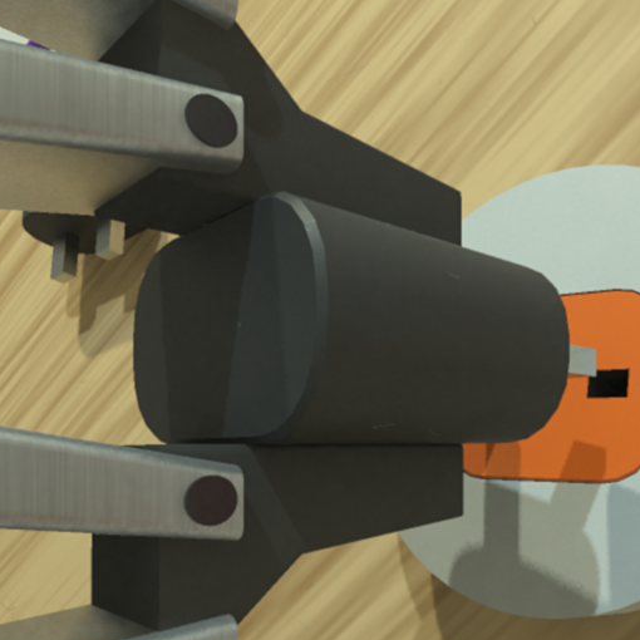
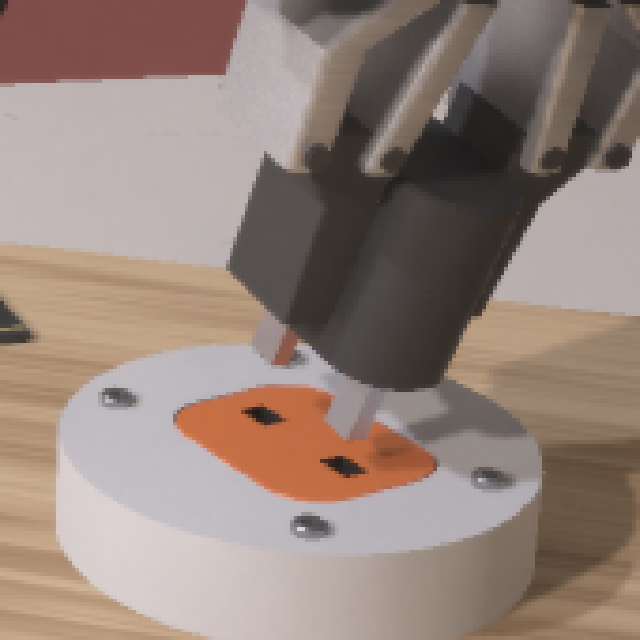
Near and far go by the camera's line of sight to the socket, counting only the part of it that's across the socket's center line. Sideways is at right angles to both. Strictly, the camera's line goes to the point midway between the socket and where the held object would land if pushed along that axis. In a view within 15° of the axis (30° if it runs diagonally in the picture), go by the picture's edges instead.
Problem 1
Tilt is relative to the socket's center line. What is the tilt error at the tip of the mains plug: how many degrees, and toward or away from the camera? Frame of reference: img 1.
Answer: 6° toward the camera
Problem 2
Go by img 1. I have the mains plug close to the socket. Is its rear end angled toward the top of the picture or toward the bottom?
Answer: Bottom
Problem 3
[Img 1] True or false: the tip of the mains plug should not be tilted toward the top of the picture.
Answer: True
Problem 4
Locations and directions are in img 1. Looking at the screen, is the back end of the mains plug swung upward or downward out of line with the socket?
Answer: downward
